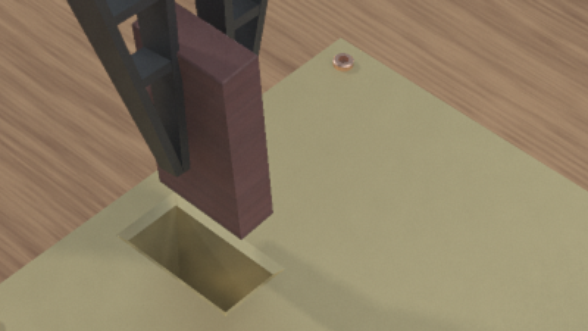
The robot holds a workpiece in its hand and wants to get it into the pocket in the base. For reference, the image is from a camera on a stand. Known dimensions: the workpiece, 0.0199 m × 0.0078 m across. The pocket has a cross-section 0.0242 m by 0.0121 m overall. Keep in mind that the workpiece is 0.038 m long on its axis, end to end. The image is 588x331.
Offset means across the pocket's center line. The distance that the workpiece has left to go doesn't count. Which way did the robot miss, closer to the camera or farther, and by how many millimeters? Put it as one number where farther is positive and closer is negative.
+2.6 mm

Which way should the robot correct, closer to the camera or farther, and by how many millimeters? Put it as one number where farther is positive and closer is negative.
-2.6 mm

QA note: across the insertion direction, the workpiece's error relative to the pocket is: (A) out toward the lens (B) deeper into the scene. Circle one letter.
B

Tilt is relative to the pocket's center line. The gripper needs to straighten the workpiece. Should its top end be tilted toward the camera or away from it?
away

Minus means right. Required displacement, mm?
3.1 mm

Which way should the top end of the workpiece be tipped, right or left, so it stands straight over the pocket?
It should be tipped right.

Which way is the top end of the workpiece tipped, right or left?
It's tipped left.
